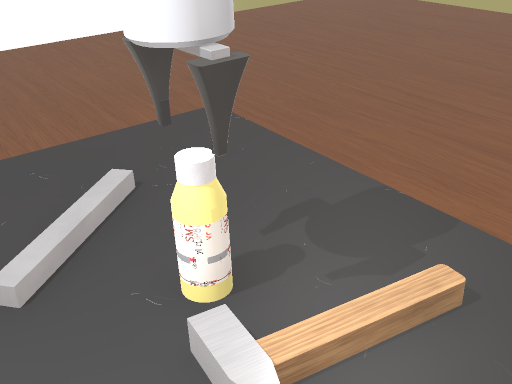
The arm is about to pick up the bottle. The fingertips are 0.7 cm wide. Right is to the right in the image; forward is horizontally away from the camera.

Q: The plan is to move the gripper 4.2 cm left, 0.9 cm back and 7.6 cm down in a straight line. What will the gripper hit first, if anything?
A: Nothing
